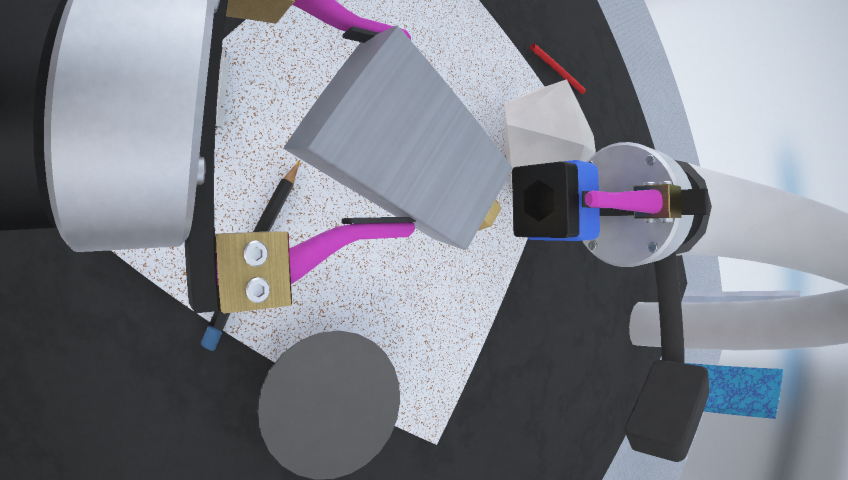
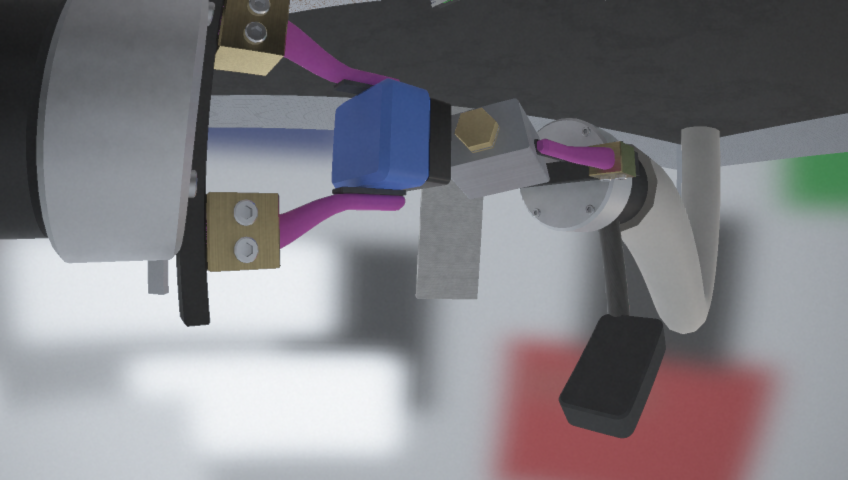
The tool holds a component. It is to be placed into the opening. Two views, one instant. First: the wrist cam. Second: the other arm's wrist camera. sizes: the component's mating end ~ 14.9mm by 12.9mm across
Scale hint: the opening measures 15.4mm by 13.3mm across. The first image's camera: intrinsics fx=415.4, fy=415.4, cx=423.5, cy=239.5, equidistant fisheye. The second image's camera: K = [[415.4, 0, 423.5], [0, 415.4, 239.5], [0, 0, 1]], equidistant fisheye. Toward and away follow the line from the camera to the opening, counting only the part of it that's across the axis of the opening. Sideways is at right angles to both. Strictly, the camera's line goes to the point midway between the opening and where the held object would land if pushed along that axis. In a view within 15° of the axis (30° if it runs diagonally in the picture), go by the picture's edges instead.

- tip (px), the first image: [484, 214]
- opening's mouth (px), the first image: [538, 200]
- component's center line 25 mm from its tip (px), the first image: [437, 172]
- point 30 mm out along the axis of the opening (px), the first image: [483, 198]
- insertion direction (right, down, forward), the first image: [0.77, -0.05, 0.64]
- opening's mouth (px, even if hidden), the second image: [422, 149]
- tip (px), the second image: [474, 127]
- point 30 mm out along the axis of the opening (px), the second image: [488, 164]
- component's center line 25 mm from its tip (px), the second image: [488, 145]
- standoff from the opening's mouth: 18.2 mm
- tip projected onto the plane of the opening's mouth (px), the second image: [433, 114]
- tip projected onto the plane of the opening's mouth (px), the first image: [516, 214]

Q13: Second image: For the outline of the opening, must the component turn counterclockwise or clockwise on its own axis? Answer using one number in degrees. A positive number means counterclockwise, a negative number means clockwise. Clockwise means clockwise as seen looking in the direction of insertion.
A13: +12.1

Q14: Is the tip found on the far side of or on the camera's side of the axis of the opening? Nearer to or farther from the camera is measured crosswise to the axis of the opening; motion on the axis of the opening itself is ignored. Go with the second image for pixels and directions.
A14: camera's side

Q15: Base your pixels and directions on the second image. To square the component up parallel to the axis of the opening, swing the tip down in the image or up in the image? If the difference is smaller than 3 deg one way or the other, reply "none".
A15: down

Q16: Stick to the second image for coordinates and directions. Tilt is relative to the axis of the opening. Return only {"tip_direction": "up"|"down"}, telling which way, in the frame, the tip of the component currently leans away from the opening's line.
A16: {"tip_direction": "up"}

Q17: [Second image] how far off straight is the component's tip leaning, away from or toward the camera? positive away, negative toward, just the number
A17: -29.7°

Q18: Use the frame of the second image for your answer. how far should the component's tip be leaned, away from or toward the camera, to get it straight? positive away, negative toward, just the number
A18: +29.7°

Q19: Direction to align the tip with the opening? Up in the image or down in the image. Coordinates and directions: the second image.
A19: down

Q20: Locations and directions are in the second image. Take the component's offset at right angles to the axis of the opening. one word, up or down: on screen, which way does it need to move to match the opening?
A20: down
